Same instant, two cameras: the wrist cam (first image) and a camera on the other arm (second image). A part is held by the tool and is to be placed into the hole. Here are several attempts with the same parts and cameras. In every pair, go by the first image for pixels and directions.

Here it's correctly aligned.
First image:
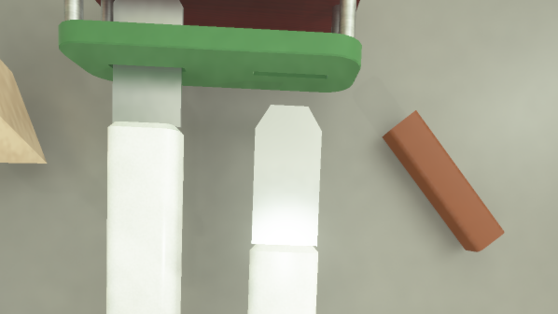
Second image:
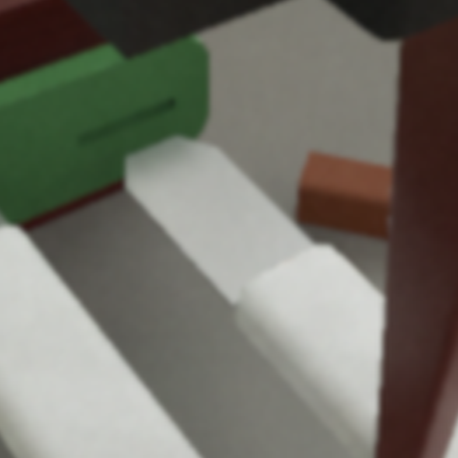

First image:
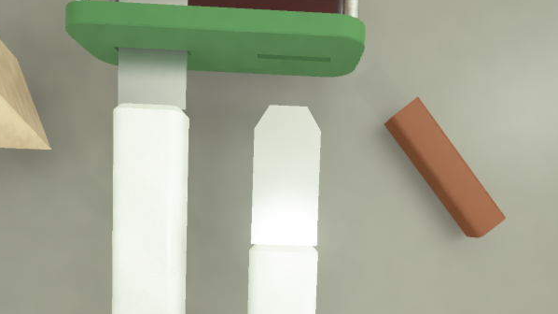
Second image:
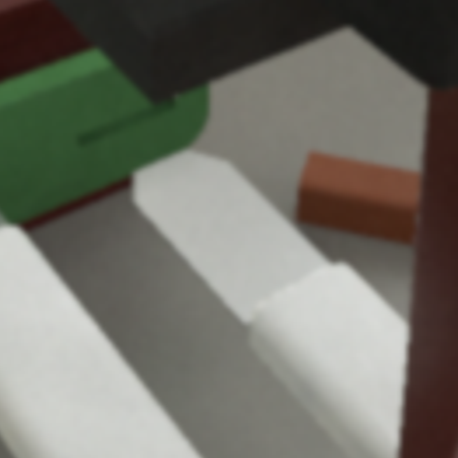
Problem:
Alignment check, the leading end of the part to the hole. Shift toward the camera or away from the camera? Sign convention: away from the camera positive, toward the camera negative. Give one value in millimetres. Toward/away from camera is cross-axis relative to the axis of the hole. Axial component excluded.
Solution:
1
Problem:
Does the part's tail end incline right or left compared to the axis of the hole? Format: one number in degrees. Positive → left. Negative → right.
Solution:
0
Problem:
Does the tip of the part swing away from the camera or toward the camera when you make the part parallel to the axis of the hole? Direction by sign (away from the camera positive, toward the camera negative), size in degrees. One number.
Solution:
0
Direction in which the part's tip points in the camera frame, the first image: [0.04, -1.00, -0.06]

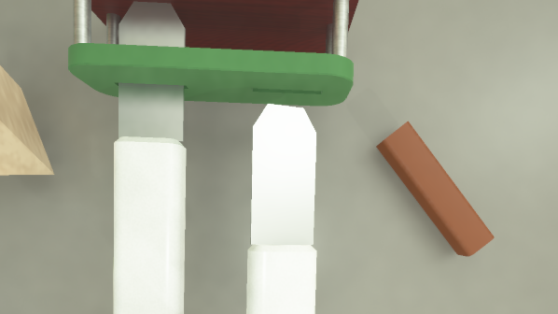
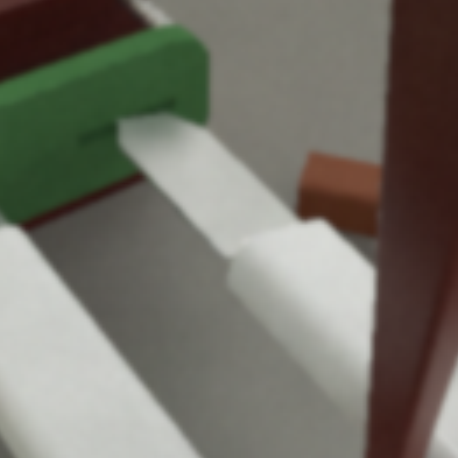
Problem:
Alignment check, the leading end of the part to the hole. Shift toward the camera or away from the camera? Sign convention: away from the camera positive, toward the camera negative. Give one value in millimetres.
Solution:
6
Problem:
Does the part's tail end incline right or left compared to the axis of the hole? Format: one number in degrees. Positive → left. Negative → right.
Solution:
0
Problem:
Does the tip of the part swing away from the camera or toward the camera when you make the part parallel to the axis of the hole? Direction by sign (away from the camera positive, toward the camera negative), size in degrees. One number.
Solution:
0
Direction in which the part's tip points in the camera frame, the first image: [0.03, -1.00, -0.06]

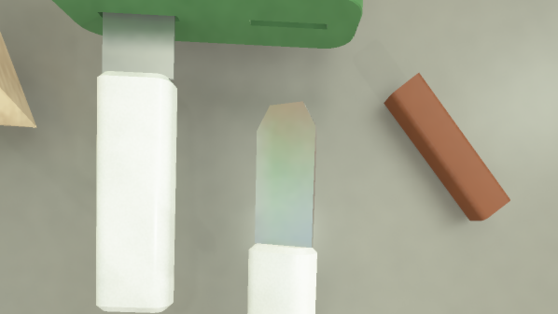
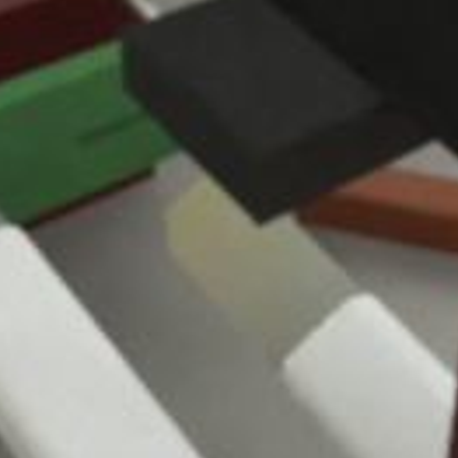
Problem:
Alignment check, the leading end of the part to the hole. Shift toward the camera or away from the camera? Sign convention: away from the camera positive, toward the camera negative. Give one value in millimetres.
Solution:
-2
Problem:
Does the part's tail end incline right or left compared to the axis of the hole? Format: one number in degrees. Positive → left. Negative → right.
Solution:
-1
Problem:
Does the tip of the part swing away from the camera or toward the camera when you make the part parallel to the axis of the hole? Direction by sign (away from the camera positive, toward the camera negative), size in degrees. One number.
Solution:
2
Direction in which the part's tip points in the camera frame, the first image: [0.03, -1.00, -0.09]
